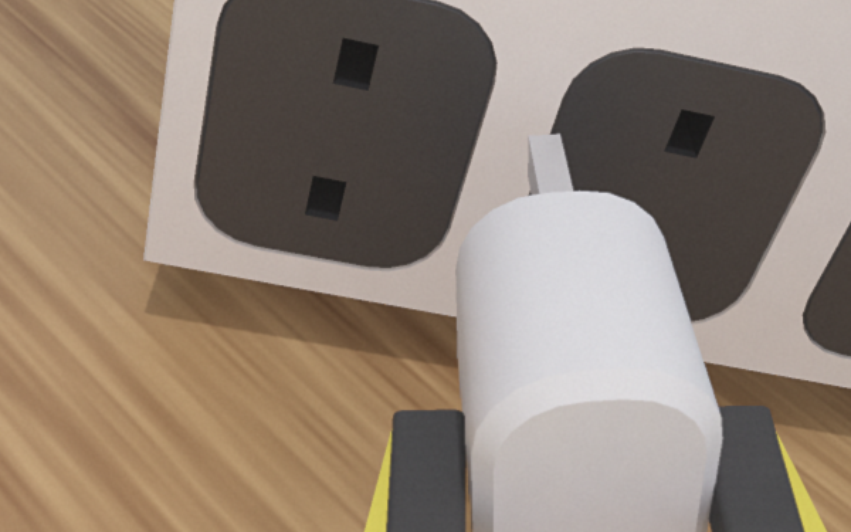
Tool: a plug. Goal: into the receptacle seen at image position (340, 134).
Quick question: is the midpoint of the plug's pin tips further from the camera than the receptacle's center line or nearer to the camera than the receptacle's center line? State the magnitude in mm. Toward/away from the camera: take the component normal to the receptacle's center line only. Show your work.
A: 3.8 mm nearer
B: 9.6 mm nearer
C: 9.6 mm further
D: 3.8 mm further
Leading end at (541, 220), receptacle at (340, 134)
Gap along the axis ≈ 5.3 mm
Pushed straight in, it lands at (539, 196)
Its miss has a component of 58.0 px further from the camera
Scale that way ≈ 6.03 px/mm
Offset = 58.0 / 6.03 = 9.6 mm
Answer: C
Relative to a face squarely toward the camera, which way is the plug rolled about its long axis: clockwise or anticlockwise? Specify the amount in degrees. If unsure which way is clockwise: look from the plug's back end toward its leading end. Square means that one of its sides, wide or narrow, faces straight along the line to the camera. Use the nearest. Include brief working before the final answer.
Across its leading end, its midline runs from (526, 221) to (556, 219)
Square to the camera, that would run from (526, 223) to (556, 217)
So it's rolled about 10° clockwise
Answer: 10° clockwise
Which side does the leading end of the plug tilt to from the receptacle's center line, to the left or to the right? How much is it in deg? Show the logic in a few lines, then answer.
Leading end at (541, 220)
30 mm back along its center line: (572, 385)
If it were straight, that would be at (556, 385)
The difference has a component of 15.8 px to the right
At about 8.87 px/mm, that's 15.8 / 8.87 = 1.8 mm
Its back end leans asin(1.8 / 30) = 3° that way, so its leading end points to the left
Answer: 3° left
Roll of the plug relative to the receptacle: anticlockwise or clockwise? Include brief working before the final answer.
Across its leading end, its midline runs from (526, 221) to (556, 219)
Matched to the receptacle, that would run from (526, 218) to (555, 222)
So it's rolled about 15° anticlockwise
Answer: anticlockwise
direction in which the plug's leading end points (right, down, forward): [-0.06, -0.57, 0.82]
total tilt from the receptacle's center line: 3°
